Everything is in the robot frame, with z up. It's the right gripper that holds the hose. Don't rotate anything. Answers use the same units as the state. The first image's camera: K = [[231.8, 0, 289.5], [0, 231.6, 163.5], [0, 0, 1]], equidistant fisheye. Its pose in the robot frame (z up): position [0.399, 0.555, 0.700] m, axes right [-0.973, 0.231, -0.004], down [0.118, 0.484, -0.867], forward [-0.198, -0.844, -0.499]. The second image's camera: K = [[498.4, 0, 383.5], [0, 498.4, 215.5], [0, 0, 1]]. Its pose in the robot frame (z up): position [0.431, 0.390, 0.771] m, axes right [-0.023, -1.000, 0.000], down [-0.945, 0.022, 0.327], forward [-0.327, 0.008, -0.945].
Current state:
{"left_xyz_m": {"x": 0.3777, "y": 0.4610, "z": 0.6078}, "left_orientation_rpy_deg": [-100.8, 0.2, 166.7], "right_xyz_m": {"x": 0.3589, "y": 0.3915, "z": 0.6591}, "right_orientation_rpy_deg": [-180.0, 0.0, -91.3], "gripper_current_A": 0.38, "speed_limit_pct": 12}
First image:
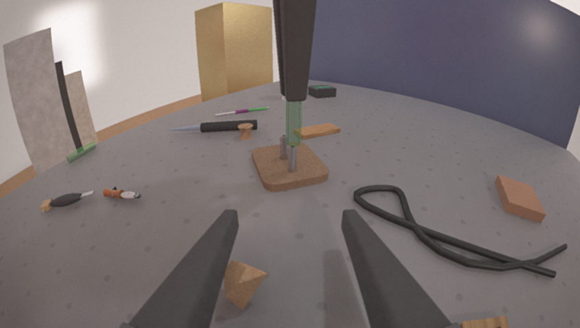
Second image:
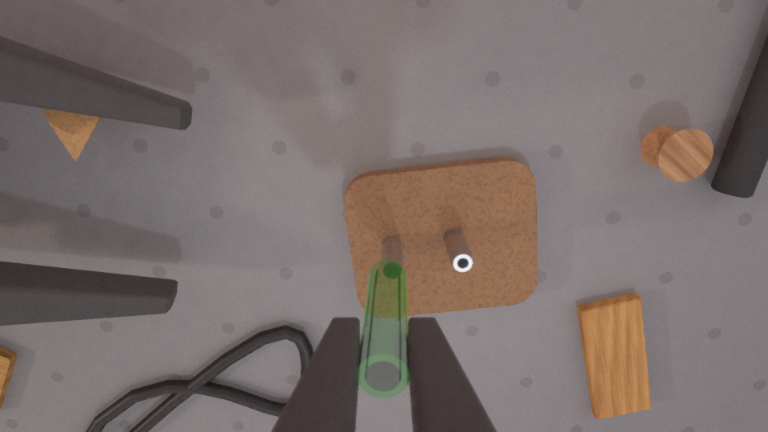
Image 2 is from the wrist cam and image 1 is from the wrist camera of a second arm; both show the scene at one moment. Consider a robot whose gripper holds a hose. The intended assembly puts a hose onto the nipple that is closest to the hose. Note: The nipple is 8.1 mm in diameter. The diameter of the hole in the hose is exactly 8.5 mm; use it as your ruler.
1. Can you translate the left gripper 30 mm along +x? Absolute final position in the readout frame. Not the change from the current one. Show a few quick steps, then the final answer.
Now at {"x": 0.3777, "y": 0.4610, "z": 0.6078}
Move by {"x": 0.0300, "y": 0.0000, "z": 0.0000}
x: 0.3777 + 0.0300 = 0.4077
y: 0.4610 + 0.0000 = 0.4610
z: 0.6078 + 0.0000 = 0.6078
So: {"x": 0.4077, "y": 0.4610, "z": 0.6078}
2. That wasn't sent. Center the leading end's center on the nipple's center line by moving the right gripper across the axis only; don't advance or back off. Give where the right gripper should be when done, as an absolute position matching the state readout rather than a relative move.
{"x": 0.3593, "y": 0.3899, "z": 0.6591}
